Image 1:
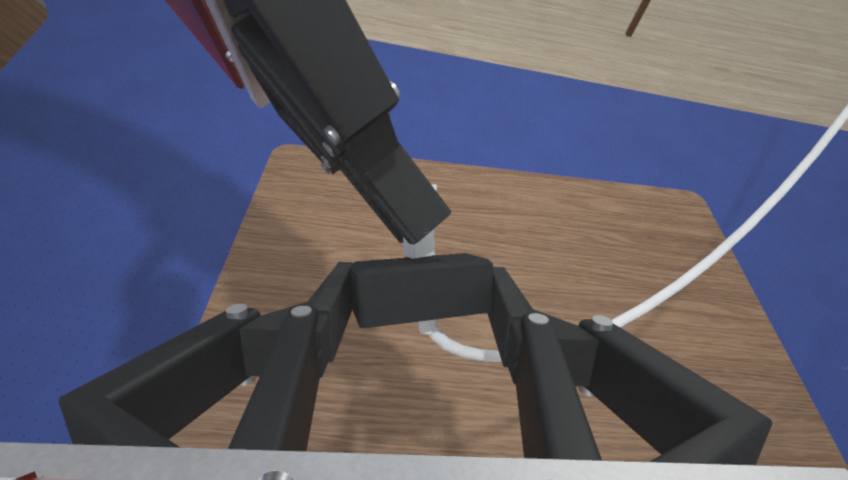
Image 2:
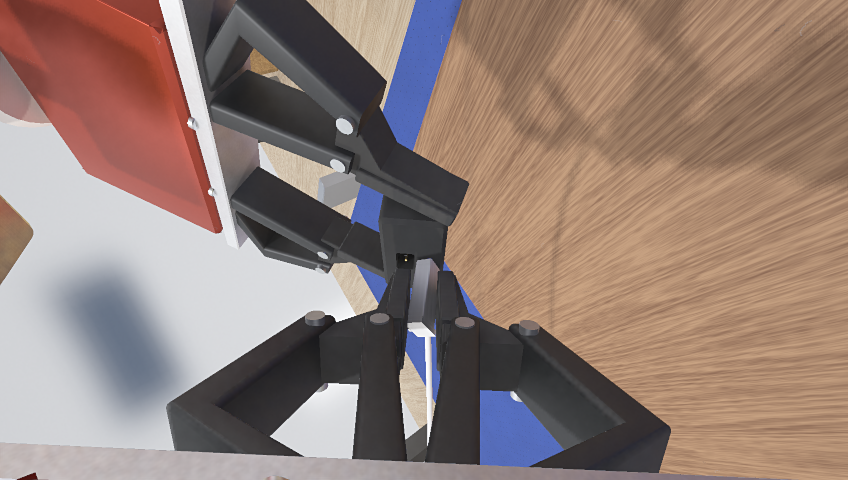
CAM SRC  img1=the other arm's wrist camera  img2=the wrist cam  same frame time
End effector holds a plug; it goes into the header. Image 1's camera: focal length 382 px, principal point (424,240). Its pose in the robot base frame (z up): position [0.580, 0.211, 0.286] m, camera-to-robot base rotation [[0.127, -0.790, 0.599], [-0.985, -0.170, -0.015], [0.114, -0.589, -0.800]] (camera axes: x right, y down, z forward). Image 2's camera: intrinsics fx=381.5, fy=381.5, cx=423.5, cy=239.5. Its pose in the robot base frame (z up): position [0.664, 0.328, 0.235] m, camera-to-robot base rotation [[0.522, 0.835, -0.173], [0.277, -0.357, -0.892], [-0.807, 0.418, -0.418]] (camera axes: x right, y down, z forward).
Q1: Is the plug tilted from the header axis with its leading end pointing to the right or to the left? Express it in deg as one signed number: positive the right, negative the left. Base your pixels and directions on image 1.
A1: -1
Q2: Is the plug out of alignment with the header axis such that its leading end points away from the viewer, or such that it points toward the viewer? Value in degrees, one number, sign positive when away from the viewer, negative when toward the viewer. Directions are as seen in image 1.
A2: 3
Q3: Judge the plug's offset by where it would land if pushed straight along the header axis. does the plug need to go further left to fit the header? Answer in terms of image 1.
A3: no
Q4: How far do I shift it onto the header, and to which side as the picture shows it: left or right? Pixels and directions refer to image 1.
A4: 1.6 mm to the right
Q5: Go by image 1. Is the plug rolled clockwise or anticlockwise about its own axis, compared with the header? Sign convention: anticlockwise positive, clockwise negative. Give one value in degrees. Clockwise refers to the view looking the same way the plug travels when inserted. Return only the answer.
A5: 25
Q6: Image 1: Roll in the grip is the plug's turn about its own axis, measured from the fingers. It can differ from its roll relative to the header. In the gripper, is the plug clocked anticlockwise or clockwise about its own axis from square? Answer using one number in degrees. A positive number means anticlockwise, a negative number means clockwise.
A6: 25
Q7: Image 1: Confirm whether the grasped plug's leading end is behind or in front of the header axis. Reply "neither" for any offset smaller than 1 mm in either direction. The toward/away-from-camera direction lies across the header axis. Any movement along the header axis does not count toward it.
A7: Behind
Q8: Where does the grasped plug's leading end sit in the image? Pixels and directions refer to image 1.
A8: (419,256)
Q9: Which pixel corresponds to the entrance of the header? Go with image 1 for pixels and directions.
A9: (424,261)
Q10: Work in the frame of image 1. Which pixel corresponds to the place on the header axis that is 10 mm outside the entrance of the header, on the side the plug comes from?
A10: (423,228)
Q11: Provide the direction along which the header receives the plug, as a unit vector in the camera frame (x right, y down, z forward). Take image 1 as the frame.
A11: [0.04, 1.00, 0.08]
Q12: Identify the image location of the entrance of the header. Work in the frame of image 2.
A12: (405,261)
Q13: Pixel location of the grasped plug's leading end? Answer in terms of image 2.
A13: (429,265)
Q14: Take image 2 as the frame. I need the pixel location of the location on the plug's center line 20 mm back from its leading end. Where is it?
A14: (421,320)
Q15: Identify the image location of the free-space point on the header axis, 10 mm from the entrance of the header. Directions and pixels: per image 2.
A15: (401,287)
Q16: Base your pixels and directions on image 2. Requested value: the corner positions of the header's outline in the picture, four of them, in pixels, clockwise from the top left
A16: (395,252), (414,254), (414,269), (396,268)
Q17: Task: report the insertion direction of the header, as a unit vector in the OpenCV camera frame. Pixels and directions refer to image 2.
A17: [0.08, -0.81, 0.58]
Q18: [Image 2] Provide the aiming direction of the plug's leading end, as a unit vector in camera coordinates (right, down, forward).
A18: [0.13, -0.81, 0.58]
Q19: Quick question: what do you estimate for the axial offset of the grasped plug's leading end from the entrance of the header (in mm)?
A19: 0.5 mm
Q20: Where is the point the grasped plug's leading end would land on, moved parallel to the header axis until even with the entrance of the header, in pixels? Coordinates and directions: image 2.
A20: (429,264)
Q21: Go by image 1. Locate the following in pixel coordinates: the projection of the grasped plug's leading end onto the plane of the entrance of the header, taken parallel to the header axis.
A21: (419,257)
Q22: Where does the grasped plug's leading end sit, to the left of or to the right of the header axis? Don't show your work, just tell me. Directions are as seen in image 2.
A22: Right
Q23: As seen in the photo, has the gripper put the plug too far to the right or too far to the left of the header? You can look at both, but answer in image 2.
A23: It has put it too far to the right.
